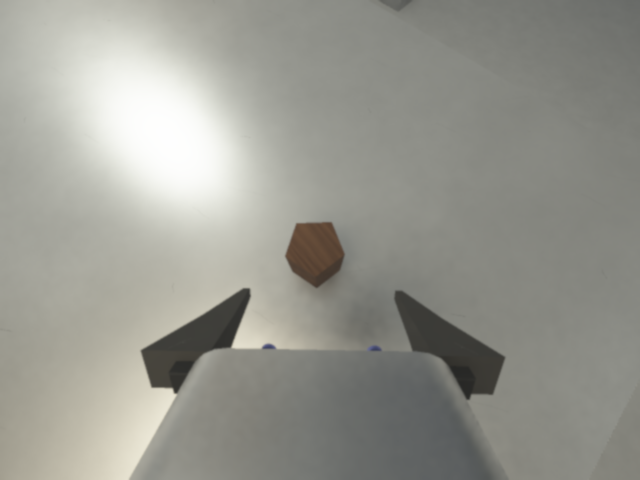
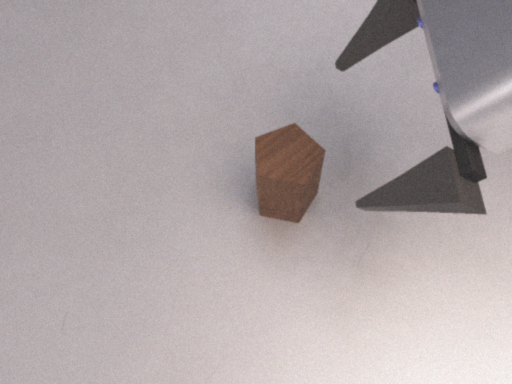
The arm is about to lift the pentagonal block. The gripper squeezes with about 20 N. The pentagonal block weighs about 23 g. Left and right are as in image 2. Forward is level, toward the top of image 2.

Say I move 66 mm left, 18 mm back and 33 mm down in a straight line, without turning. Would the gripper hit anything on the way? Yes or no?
No
